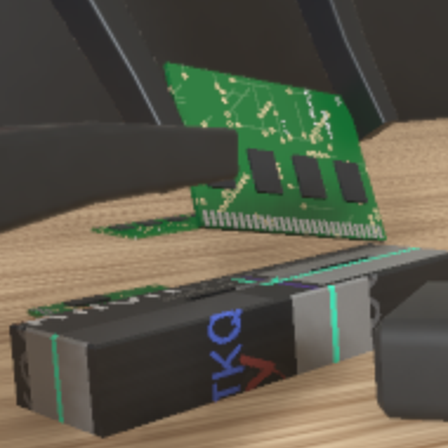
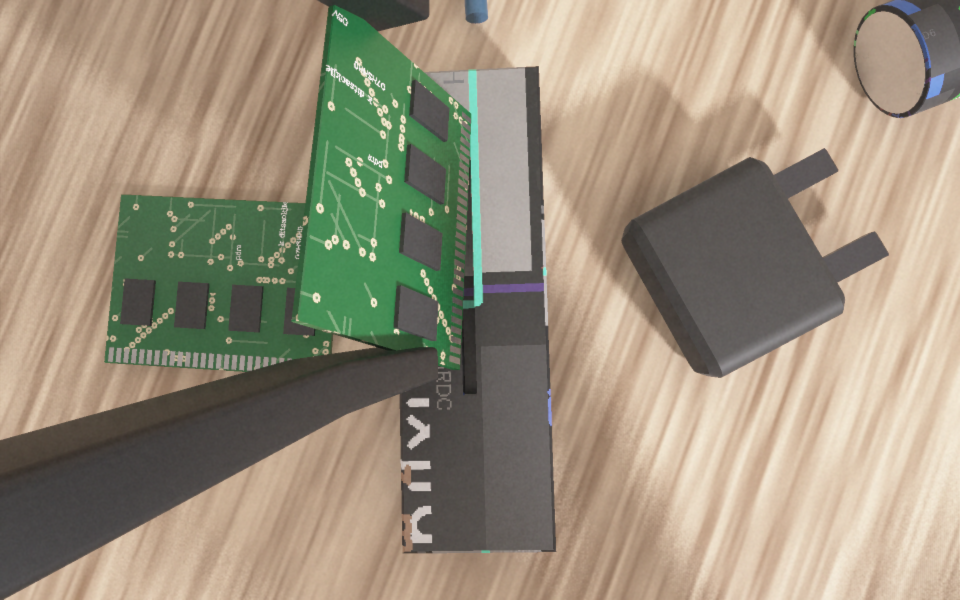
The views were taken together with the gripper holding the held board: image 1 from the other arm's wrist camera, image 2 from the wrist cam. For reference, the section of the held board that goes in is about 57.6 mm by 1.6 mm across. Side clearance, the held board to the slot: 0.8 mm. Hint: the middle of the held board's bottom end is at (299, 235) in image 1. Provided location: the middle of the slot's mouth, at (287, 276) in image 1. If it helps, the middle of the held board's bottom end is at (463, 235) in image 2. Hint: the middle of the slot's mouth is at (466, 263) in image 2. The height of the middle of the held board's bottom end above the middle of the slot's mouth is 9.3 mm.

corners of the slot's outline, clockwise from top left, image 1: (182, 299), (368, 255), (377, 256), (191, 301)
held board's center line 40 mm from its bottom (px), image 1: (263, 93)
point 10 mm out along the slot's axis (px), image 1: (284, 234)
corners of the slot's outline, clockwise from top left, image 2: (456, 134), (470, 134), (477, 395), (463, 395)
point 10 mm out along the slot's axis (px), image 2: (462, 256)
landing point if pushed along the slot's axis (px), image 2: (466, 242)
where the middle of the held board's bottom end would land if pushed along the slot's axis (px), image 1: (302, 273)
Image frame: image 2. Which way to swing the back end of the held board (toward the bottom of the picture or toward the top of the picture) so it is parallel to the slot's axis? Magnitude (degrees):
down, 11 degrees
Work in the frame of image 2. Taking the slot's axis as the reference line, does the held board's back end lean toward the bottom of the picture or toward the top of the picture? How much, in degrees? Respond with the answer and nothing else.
up, 11 degrees
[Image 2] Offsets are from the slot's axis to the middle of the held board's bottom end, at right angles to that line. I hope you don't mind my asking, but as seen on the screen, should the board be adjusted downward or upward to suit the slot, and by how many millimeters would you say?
Downward, 5 mm
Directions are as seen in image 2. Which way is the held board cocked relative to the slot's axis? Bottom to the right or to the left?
right
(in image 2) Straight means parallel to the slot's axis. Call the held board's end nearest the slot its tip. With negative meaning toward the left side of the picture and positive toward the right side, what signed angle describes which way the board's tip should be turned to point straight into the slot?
-29°
